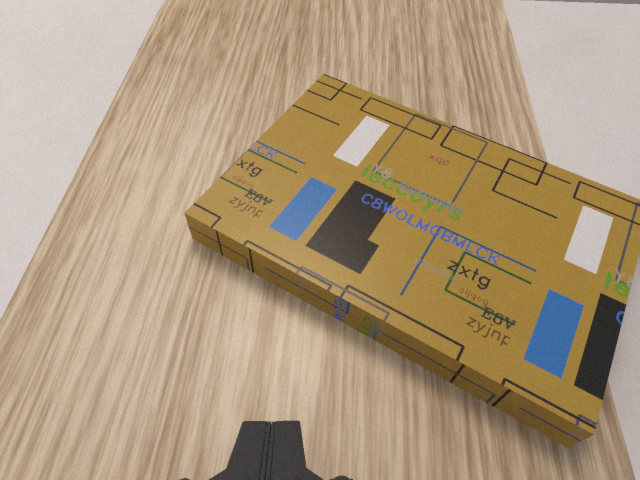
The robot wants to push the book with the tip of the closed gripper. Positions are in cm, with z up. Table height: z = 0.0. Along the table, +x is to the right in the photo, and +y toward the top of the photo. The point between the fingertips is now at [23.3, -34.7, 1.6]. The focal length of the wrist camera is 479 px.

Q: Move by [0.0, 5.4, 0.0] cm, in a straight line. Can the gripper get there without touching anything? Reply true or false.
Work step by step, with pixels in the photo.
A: Path of the gripper's tip: [271, 450] to [278, 311]
Height above the table: 1.6 cm to 1.6 cm
Nothing is in the way.
Answer: true
